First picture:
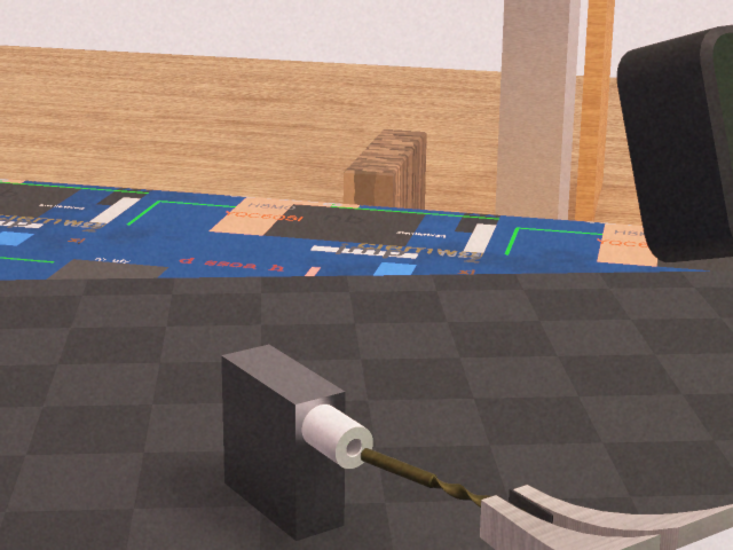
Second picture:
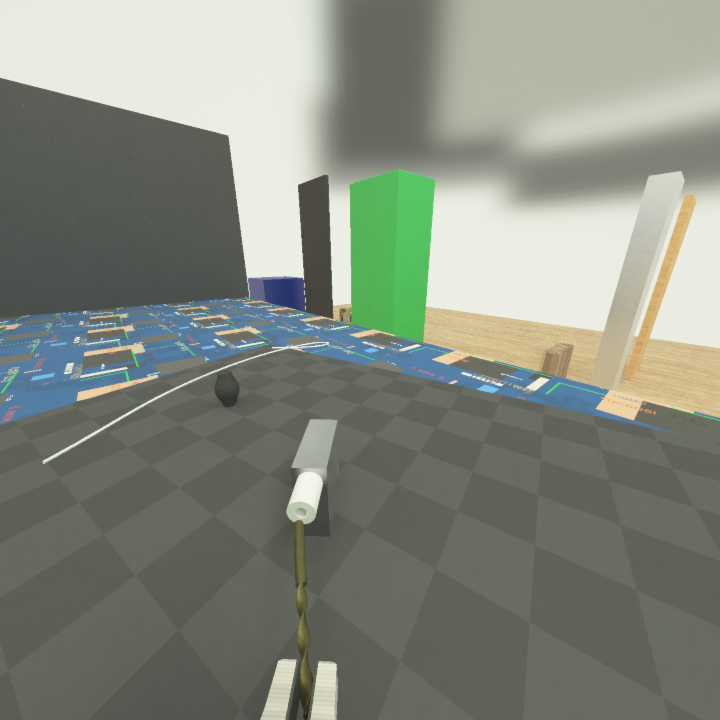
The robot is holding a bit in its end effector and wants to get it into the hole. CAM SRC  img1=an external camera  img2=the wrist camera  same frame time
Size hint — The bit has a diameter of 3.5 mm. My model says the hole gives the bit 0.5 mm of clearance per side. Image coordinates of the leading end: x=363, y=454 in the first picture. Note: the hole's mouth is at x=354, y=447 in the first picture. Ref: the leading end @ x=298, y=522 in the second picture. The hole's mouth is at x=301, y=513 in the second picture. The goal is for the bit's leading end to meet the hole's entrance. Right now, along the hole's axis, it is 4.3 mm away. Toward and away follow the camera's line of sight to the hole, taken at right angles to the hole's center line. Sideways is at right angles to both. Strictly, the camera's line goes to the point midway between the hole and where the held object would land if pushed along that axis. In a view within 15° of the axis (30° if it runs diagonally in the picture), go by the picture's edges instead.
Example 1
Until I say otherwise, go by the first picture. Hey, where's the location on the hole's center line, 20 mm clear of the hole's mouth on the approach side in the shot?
x=400, y=478

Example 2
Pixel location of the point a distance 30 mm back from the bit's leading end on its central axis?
x=460, y=492

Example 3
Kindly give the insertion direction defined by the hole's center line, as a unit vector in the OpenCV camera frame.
[-0.56, -0.27, 0.78]

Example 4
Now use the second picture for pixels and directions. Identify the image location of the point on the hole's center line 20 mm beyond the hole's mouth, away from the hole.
x=286, y=565

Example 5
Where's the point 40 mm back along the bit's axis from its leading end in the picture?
x=305, y=662

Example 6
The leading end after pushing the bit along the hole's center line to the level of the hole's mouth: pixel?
x=301, y=513

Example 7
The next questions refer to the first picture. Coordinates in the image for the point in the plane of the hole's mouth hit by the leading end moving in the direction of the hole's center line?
x=354, y=447

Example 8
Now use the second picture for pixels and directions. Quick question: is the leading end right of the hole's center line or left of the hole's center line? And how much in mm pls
0.0 mm

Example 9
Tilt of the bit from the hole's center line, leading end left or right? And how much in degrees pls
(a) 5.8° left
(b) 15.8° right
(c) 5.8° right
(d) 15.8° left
d

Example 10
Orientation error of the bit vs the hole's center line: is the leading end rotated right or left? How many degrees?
left, 15.8°

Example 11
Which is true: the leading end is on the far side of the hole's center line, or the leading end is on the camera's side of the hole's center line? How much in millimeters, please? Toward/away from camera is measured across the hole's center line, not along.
0.0 mm

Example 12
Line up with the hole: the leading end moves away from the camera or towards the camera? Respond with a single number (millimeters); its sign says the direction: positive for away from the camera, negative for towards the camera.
0.0
